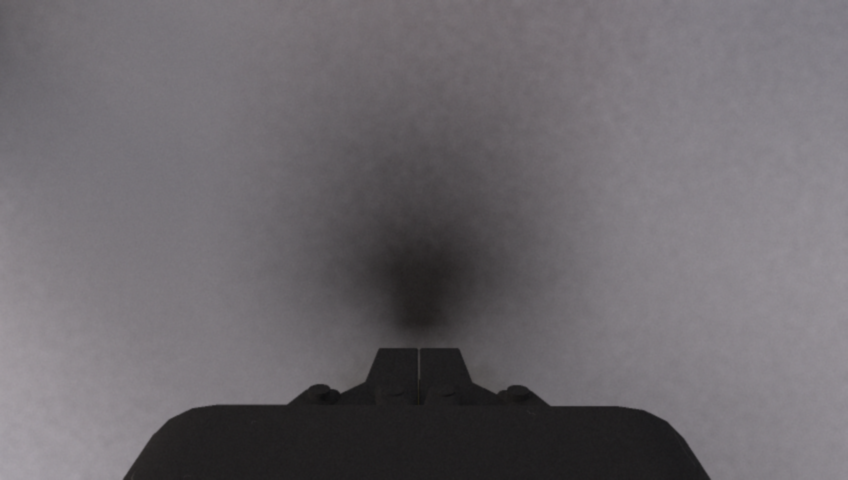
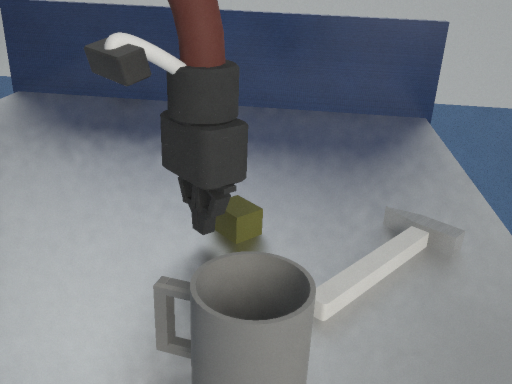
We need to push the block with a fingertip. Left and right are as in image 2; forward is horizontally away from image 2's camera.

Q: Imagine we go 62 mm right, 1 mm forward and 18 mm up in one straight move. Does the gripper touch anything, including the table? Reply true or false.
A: true
